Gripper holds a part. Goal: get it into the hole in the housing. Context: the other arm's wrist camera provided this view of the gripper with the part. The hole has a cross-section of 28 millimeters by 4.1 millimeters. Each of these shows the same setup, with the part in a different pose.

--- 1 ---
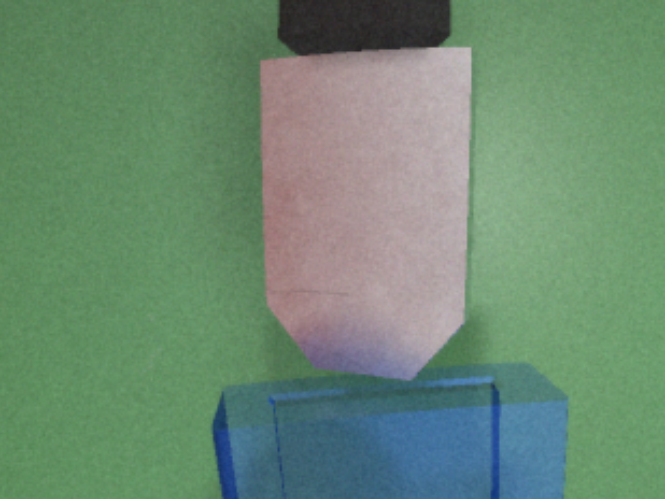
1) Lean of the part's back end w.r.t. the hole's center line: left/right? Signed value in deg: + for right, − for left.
3
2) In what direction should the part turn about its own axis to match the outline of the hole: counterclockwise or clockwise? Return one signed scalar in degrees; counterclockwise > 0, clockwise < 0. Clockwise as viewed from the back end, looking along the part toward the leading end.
31
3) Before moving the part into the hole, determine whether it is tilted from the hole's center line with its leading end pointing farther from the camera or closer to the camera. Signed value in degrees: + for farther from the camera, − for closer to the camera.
1
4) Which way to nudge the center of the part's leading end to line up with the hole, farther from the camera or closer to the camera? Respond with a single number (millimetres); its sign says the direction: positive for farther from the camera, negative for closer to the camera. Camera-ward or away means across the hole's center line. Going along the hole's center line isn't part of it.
0
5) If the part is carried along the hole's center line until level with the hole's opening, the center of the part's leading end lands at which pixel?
(364, 391)

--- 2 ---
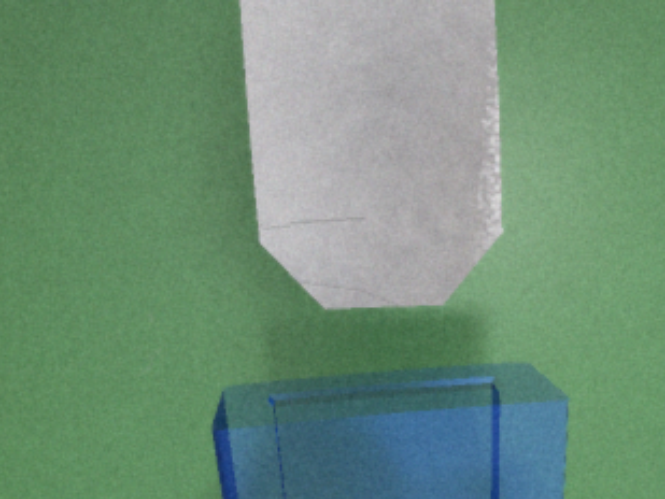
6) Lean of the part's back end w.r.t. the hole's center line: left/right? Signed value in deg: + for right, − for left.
0
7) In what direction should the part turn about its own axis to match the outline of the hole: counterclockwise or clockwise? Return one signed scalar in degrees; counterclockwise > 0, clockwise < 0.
13
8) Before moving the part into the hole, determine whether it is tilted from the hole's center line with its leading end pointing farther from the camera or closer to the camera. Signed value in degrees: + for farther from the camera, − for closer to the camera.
2
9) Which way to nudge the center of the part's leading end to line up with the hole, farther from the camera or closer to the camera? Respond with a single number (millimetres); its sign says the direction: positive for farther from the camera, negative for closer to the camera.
7
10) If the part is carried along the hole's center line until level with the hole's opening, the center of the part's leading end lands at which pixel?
(389, 408)
